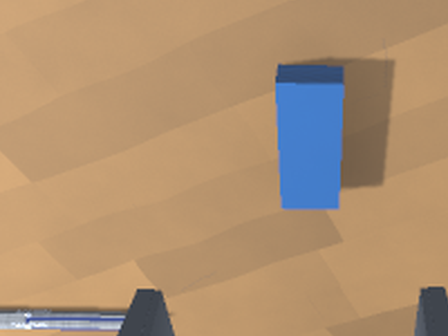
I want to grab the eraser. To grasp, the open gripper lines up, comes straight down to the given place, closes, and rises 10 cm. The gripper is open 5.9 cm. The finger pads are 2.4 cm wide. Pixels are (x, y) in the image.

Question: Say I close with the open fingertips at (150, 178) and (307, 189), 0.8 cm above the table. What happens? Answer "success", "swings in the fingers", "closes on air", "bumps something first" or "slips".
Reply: bumps something first
